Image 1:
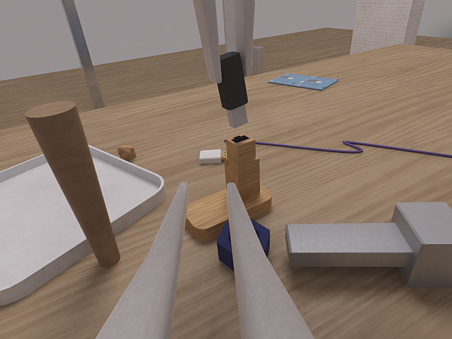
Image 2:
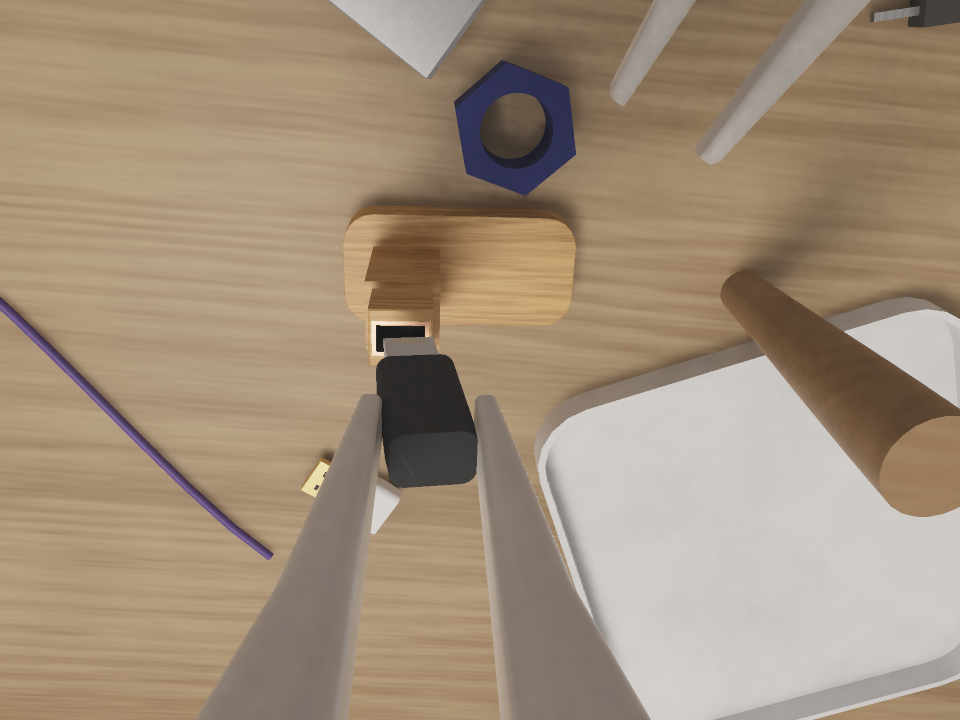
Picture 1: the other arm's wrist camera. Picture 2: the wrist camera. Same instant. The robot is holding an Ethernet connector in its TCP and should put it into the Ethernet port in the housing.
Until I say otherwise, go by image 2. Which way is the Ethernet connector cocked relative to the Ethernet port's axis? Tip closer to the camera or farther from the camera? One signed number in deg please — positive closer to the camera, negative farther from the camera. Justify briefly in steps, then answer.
If it were straight, the Ethernet connector would be seen about 23° from end-on
It's seen about 25° from end-on
Its back end leans 25 - 23 = 2° farther from the camera, so its tip points closer to the camera
Answer: 2
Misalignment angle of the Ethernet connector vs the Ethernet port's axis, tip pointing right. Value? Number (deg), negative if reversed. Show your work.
Tip at (408, 349)
30 mm back along its center line: (422, 411)
If it were straight, that would be at (404, 408)
The difference has a component of 18.8 px right
At about 4.99 px/mm, that's 18.8 / 4.99 = 3.8 mm
Its back end leans asin(3.8 / 30) = 7° that way, so its tip points left
Answer: -7
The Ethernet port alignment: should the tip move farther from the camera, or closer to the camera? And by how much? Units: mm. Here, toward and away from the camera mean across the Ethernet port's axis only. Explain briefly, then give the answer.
Image 2: tip at (408, 349), Ethernet port at (400, 338)
Image 1: tip at (238, 124), Ethernet port at (240, 139)
Let g be the gap along the axis, d the offset away from image 2's camera, and s the offset to the right in image 2
s ≈ 2.2 mm
In image 2 it looks 2.4 mm out along the axis: 0.38 g + 0.93 d - 0.01 s = 2.4
In image 1 it looks 10.4 mm out along the axis: 0.9 g + 0.38 d - 0.21 s = 10.4
Solving: g = 13.3 mm, d = -2.8 mm
Answer: Farther, 2.8 mm
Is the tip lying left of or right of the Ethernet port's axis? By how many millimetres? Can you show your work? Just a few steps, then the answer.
Tip at (408, 349), Ethernet port at (400, 338)
Gap along the axis ≈ 13.3 mm
Pushed straight in, it lands at (409, 329)
Its miss has a component of 8.7 px right
Scale that way ≈ 4.0 px/mm
Offset = 8.7 / 4.0 = 2.2 mm
Answer: Right, 2.2 mm
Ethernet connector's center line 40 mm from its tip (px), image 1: (228, 68)
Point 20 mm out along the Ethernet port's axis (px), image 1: (239, 113)
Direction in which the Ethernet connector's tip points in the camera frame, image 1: [0.19, 0.82, 0.54]
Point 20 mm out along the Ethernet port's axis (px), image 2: (397, 371)
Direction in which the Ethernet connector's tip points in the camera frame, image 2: [-0.17, -0.43, 0.89]
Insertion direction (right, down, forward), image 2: [-0.05, -0.40, 0.91]
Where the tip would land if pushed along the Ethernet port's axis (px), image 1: (239, 141)
